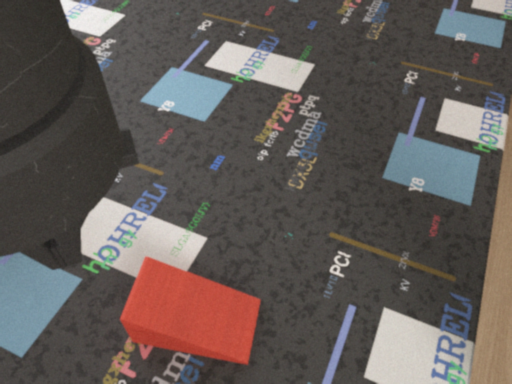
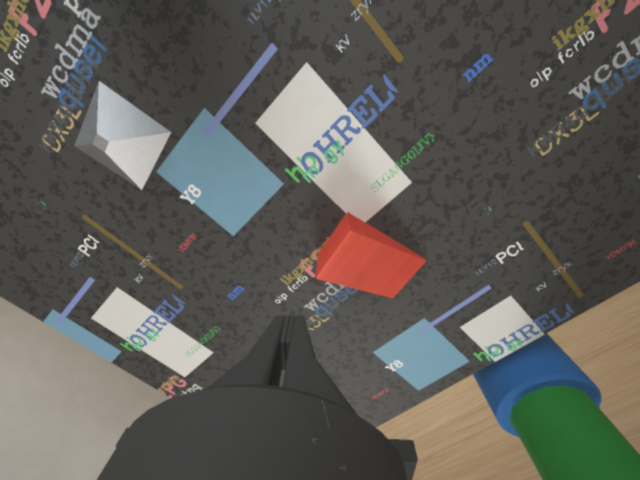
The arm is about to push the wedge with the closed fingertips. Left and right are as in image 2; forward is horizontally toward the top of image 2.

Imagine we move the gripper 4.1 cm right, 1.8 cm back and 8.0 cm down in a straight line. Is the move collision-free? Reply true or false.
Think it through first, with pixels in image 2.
Path of the gripper's tip: (290, 329) to (360, 274)
Height above the table: 9.6 cm to 1.6 cm
After 7.8 cm, a finger hits the wedge at (346, 271).
Answer: false
